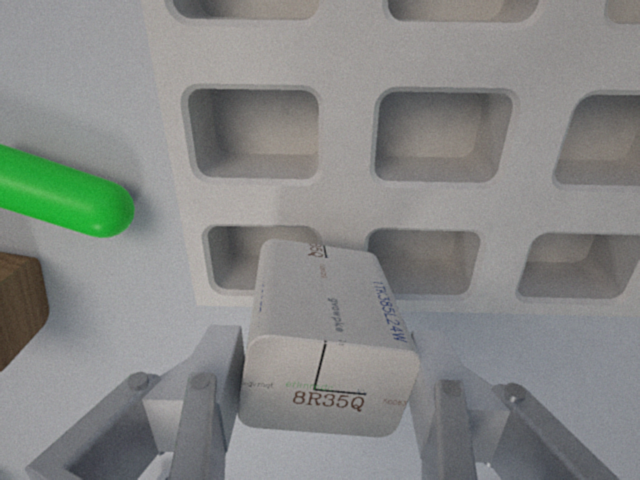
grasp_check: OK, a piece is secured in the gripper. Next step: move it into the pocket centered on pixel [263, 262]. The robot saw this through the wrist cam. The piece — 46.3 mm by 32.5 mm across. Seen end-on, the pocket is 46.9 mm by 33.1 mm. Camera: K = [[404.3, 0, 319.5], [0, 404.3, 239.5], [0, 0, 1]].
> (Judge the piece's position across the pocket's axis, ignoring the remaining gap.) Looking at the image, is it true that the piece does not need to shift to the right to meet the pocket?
Yes
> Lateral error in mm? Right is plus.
22.5 mm
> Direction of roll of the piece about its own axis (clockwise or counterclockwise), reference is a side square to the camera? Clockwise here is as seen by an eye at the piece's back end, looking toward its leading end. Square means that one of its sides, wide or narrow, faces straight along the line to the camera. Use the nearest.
clockwise
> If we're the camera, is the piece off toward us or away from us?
toward us
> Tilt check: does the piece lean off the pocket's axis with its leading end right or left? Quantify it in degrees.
left, 5°
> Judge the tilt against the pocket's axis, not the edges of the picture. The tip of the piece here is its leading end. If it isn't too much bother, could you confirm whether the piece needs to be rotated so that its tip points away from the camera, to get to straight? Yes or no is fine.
No
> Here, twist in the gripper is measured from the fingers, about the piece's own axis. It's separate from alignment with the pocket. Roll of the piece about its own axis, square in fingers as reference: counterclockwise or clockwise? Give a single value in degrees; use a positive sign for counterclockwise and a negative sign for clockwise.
-10
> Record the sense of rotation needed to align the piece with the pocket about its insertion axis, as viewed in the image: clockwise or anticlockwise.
anticlockwise
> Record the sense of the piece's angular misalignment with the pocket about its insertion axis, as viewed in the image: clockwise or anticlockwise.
clockwise
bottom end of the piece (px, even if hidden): [315, 281]
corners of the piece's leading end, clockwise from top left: [263, 237], [379, 254], [360, 320], [253, 307]
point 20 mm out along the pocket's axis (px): [255, 290]
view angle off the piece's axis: 31°
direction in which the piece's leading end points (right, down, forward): [-0.07, -0.42, 0.90]
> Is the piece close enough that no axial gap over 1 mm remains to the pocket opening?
no
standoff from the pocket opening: 14.9 mm
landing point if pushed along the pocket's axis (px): [316, 261]
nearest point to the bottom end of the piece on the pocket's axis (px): [257, 283]
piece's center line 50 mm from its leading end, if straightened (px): [308, 382]
